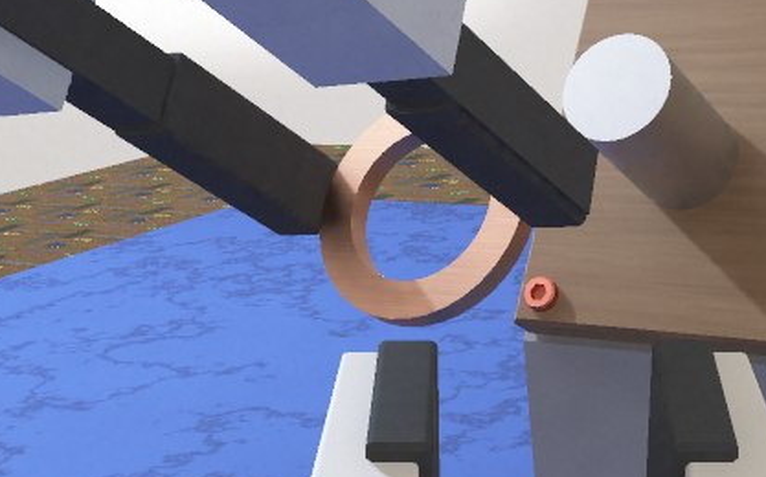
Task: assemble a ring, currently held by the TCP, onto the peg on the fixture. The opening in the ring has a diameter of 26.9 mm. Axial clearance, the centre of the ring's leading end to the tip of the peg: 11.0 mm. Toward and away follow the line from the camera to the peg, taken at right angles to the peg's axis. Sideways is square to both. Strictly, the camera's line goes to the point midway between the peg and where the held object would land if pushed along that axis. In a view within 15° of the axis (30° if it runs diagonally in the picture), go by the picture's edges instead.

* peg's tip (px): (615, 86)
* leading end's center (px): (434, 212)
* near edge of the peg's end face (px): (654, 116)
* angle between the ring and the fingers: 1 deg
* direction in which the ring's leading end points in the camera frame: [0.49, 0.43, 0.76]
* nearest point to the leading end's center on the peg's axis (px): (587, 58)
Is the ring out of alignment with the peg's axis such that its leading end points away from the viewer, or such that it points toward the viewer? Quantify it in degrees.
0 deg
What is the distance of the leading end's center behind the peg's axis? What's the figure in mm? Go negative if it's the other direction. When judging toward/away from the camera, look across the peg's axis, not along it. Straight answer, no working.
+3
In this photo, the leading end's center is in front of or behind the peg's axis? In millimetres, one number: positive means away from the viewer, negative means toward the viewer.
+3
